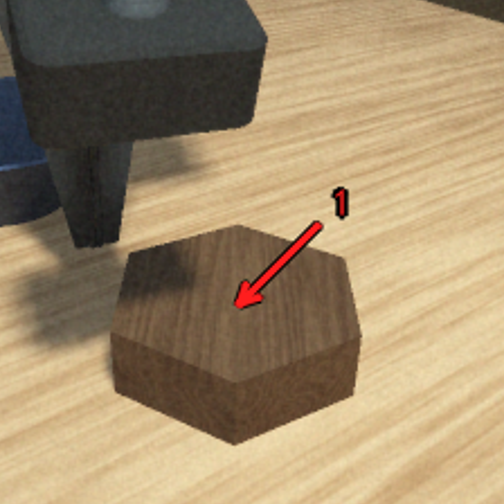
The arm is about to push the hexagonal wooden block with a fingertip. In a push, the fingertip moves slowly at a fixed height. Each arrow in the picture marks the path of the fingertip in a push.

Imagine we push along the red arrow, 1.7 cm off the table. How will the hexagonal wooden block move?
It slides along with almost no turn.
